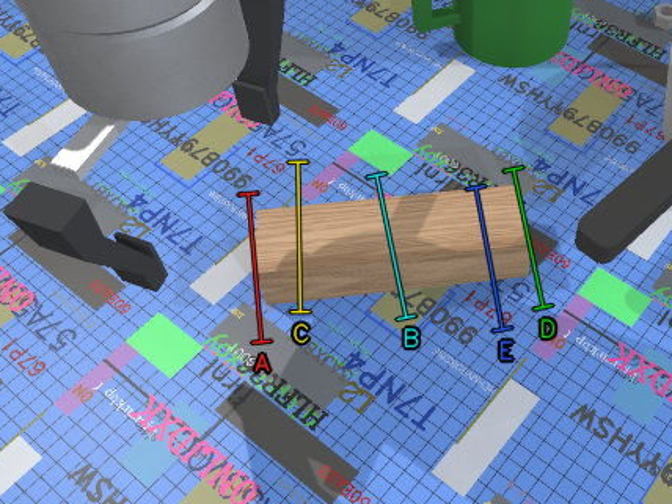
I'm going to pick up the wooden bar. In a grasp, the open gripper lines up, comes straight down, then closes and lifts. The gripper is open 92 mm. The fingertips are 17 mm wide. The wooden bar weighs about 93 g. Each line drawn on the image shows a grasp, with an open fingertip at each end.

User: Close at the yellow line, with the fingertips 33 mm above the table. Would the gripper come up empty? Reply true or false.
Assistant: true
